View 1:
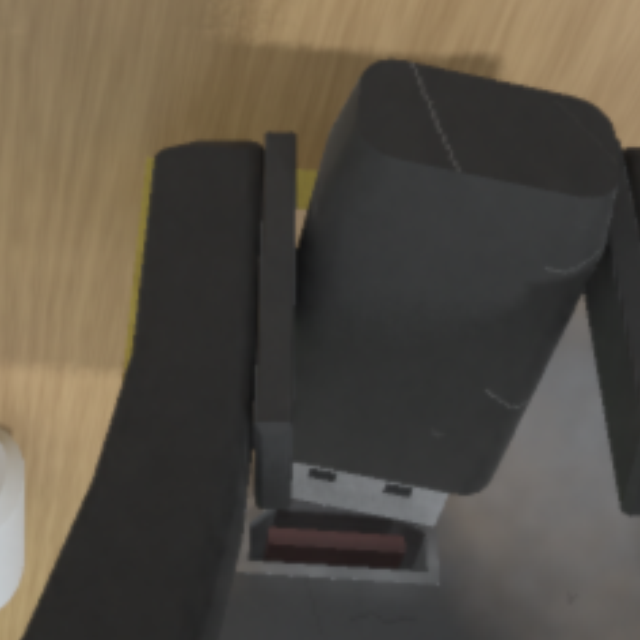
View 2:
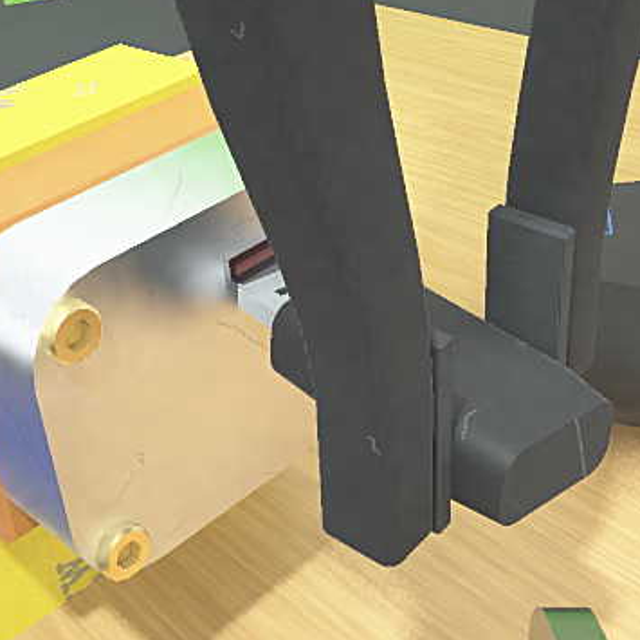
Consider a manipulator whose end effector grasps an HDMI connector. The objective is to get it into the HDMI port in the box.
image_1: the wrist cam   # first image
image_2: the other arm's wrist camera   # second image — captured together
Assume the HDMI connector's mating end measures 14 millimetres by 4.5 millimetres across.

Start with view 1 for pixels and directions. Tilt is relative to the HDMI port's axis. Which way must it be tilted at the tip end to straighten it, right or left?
right
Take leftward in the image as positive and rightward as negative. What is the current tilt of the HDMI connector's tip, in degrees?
2°
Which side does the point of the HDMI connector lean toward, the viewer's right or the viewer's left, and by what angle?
The viewer's left, 2°
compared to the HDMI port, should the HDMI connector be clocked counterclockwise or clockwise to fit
counterclockwise
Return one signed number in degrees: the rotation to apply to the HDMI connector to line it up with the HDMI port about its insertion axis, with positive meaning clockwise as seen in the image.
-6
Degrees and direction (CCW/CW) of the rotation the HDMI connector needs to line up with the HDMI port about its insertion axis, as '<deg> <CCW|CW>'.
6 CCW
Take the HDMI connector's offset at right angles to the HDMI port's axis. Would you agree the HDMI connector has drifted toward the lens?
No
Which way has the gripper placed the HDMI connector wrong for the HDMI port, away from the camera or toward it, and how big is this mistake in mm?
Away from the camera, 3.6 mm.
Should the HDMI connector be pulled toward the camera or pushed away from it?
pulled
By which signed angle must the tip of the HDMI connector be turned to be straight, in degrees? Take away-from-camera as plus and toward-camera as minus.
+7°
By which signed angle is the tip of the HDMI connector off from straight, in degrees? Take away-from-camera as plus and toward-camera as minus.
-7°
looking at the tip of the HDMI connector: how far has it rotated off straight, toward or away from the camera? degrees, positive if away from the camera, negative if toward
-7°
